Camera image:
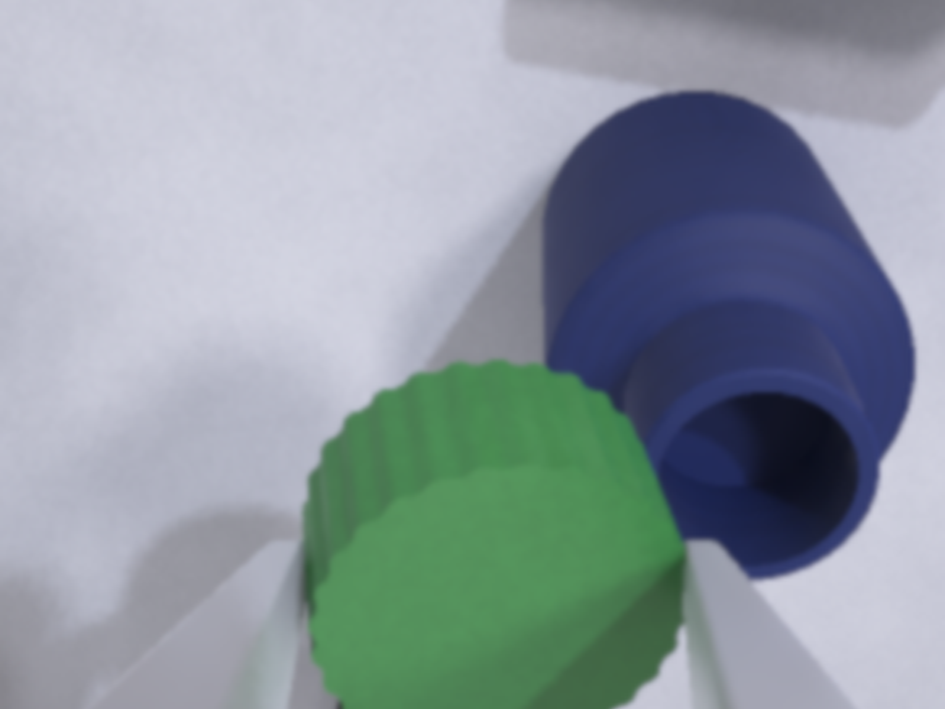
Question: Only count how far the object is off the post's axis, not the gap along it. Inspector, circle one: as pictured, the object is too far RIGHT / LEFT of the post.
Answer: Left
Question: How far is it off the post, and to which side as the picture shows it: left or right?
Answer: 21 mm to the left
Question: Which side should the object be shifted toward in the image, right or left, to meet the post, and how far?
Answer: Right, 21 mm
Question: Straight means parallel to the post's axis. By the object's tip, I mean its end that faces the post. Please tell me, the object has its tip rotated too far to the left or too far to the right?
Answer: Too far to the left.
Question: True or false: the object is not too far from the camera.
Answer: True
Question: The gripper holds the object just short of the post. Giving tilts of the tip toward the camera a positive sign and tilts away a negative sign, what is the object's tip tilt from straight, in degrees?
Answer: +7°
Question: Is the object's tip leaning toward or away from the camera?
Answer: It's leaning toward the camera.
